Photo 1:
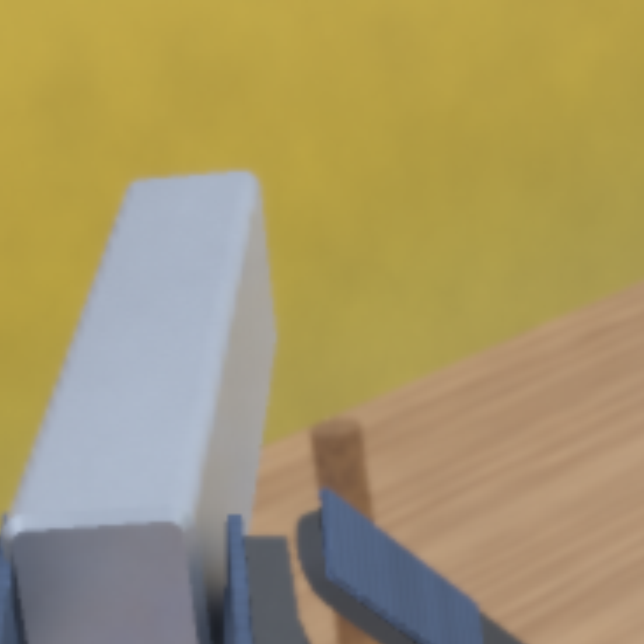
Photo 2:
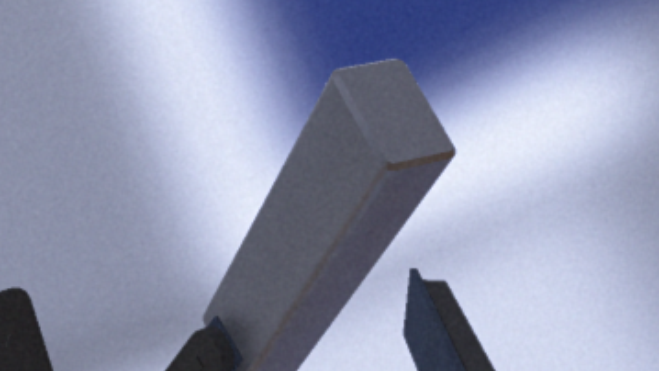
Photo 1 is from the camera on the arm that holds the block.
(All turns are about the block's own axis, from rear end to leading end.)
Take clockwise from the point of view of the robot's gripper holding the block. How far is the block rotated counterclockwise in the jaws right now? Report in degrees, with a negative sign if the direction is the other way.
8

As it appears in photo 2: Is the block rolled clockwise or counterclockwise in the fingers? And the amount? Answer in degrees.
clockwise, 8 degrees

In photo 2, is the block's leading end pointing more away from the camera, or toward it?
toward
